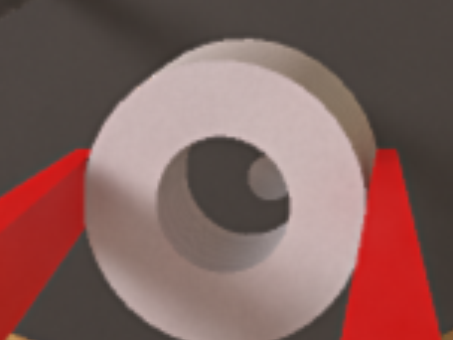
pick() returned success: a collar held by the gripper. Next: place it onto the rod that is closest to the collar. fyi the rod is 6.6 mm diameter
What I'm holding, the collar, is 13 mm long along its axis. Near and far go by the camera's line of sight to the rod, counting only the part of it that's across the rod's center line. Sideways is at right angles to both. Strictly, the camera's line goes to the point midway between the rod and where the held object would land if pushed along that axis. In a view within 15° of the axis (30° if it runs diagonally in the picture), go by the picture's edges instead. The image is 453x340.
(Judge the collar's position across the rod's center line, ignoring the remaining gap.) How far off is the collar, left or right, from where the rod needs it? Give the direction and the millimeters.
3.4 mm left
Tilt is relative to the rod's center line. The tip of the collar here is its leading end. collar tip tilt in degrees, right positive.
5
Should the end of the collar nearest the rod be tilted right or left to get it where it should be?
left
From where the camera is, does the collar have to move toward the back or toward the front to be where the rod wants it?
back
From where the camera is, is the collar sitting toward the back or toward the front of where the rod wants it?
front
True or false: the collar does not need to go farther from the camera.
False
